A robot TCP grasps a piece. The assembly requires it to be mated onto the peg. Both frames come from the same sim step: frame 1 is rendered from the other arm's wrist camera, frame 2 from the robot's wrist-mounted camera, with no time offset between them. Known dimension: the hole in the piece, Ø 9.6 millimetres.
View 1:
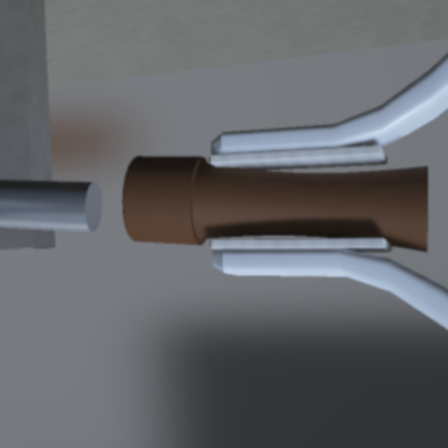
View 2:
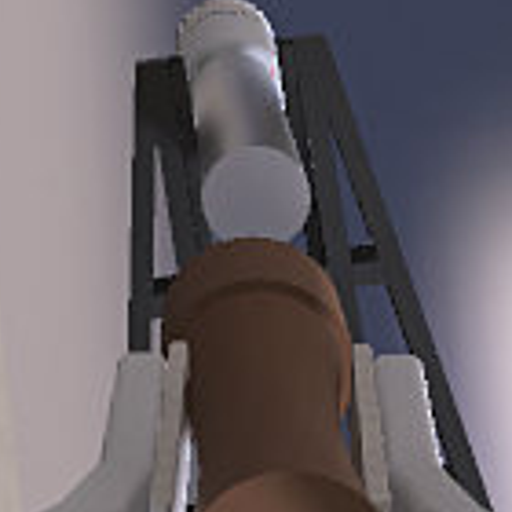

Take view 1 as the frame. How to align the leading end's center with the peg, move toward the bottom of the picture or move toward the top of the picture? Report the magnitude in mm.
2 mm down
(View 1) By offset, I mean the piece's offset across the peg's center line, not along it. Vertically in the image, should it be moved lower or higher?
Lower
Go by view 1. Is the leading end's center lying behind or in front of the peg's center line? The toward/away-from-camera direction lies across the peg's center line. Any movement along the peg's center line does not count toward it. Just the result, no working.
in front
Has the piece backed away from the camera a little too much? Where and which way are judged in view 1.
No
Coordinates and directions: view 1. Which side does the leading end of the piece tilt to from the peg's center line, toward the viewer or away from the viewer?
away
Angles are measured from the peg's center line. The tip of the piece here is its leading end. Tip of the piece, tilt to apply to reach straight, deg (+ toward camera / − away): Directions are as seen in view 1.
2°
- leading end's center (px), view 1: (135, 198)
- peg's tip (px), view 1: (93, 207)
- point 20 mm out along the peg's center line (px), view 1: (207, 211)
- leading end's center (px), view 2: (251, 322)
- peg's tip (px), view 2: (256, 198)
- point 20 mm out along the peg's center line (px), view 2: (269, 265)
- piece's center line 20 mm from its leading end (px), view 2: (266, 419)
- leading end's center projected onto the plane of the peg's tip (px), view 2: (245, 286)
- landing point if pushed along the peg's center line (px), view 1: (79, 196)
